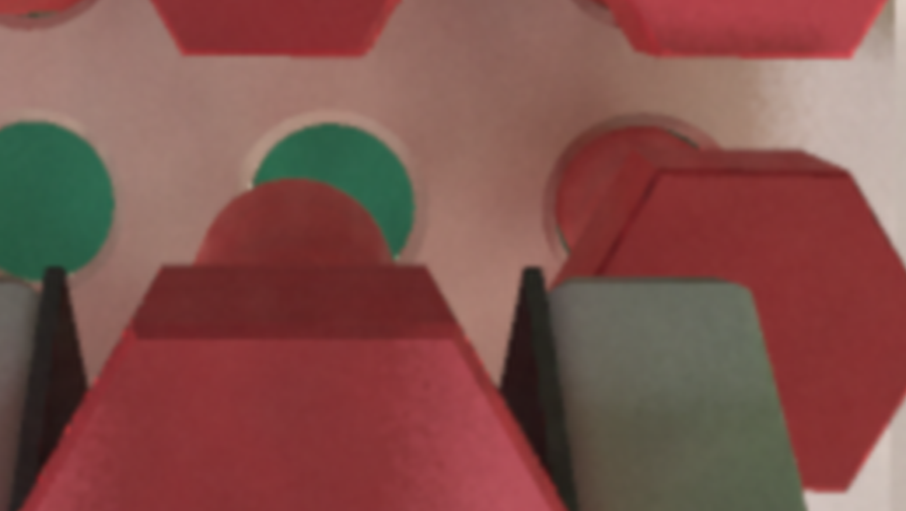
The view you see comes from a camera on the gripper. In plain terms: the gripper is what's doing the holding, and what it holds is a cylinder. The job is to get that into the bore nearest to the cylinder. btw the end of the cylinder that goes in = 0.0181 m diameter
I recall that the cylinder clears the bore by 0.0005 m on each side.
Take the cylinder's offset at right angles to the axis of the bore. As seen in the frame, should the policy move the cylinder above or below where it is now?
Above
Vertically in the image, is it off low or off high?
Low
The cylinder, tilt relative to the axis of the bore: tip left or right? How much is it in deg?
6 degrees left
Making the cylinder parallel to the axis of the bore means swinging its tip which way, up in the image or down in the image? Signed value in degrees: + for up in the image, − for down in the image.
1
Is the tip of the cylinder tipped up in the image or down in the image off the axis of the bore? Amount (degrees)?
1 degree down
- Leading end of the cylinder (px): [293, 276]
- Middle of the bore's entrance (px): [330, 208]
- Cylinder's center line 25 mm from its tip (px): [293, 339]
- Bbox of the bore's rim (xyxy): [247, 124, 414, 291]
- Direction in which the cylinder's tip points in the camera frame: [0.00, -0.02, 1.00]
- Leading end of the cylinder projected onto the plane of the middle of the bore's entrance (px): [321, 224]
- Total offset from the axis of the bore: 2 mm
